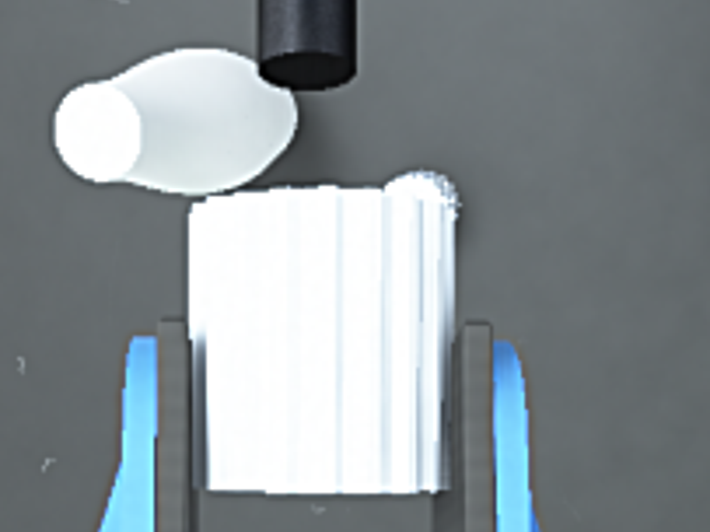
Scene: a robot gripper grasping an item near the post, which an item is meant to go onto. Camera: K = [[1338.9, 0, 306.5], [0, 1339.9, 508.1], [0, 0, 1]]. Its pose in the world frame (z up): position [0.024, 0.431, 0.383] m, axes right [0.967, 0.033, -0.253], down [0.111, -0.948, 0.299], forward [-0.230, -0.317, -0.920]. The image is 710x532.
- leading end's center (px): (321, 213)
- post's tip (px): (307, 71)
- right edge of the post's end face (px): (356, 71)
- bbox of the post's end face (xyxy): [257, 50, 356, 91]
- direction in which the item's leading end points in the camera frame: [0.01, -1.00, -0.04]
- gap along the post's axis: 1.06 cm
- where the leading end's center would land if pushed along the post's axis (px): (321, 76)

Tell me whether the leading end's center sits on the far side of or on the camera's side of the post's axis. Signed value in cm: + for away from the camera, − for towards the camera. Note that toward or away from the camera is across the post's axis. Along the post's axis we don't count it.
0.09

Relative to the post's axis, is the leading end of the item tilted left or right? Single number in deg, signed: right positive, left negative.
0

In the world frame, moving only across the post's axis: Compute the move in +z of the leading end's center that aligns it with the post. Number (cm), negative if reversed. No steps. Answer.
0.11

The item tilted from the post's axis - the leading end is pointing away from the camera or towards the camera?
towards

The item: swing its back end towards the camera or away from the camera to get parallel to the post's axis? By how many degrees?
towards, 7 deg

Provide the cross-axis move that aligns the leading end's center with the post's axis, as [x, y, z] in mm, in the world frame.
[-0.9, 0.3, 1.1]

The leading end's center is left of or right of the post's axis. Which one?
right

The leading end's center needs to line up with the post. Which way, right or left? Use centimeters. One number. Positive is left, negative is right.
0.11

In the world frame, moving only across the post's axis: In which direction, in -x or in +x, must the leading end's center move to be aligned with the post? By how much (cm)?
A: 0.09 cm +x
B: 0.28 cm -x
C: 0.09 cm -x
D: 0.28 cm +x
C

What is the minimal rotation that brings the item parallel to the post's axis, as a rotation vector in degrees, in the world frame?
[-7, 0, 2]
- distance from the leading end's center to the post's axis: 0.14 cm
